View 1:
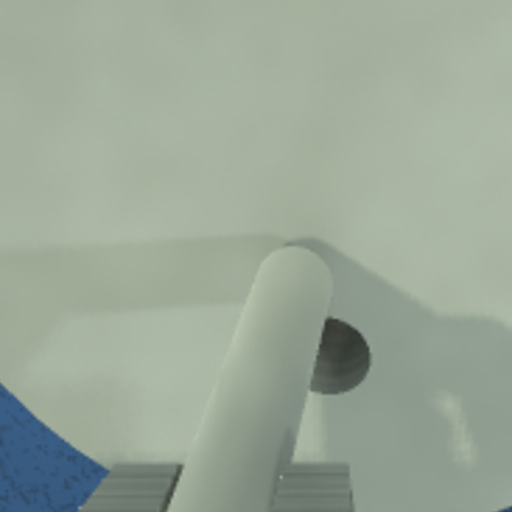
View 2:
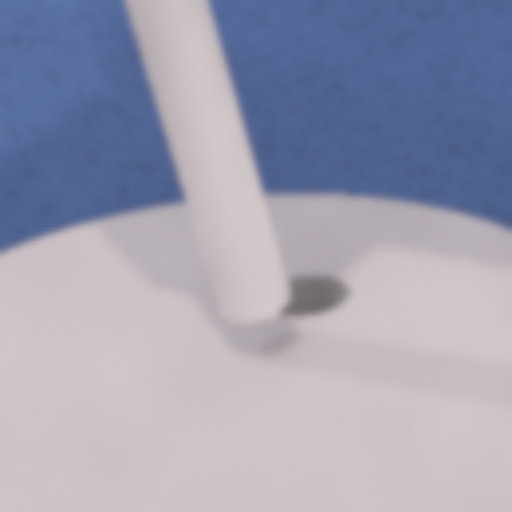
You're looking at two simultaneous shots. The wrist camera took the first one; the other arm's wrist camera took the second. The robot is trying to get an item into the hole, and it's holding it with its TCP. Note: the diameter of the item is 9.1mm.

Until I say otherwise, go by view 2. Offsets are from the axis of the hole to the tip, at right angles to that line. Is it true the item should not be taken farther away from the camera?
No
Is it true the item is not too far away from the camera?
Yes
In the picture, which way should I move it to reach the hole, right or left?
right
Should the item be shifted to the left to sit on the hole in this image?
No
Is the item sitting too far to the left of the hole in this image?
Yes
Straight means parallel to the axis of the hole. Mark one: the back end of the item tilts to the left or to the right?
left
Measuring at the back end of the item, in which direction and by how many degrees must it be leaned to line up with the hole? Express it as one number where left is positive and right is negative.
-7°
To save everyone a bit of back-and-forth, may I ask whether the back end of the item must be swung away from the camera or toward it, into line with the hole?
Away
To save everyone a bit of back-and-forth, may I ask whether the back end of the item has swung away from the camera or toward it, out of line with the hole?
Toward
